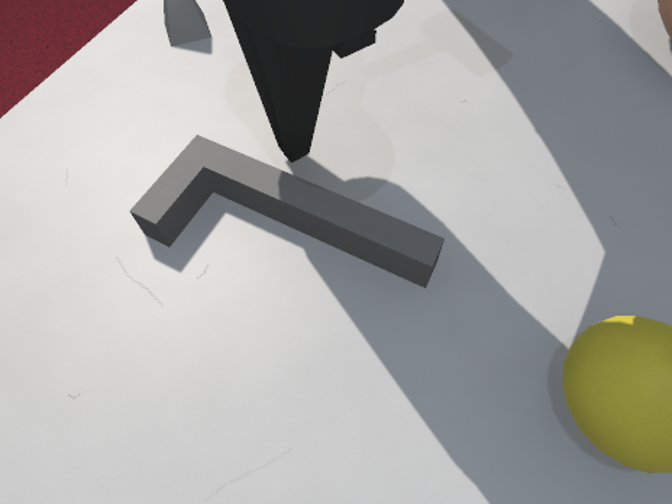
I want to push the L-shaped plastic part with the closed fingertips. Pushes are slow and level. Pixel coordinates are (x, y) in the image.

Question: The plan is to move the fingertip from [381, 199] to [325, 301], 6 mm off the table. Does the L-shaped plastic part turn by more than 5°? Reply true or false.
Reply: true

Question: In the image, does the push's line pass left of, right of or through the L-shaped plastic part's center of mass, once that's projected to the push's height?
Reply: Right of it

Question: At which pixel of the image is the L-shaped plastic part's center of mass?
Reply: [277, 206]

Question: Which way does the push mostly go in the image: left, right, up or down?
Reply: down
